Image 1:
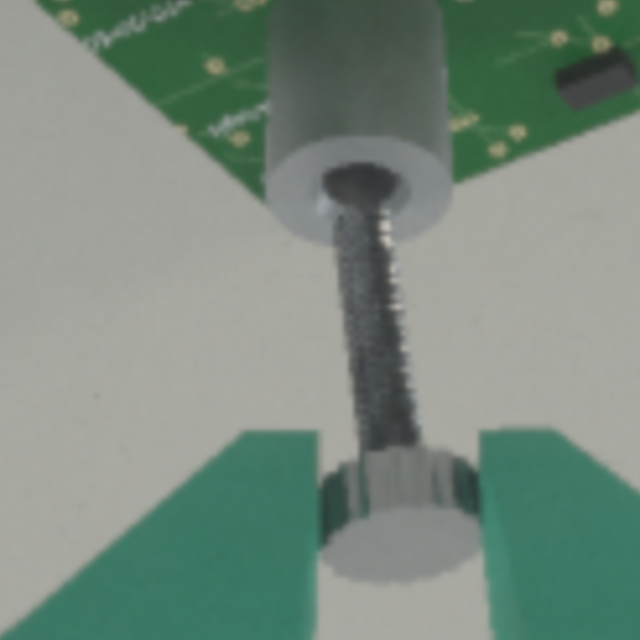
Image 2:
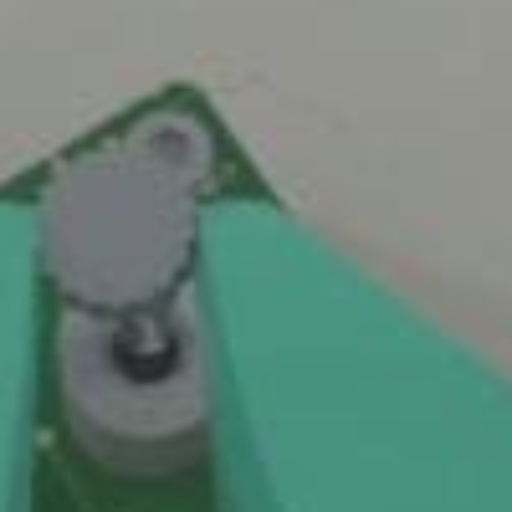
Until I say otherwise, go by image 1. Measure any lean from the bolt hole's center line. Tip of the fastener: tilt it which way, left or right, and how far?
5.0° to the right

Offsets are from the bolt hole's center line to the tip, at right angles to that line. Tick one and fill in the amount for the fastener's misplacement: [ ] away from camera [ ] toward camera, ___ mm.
Away from camera, 1.0 mm
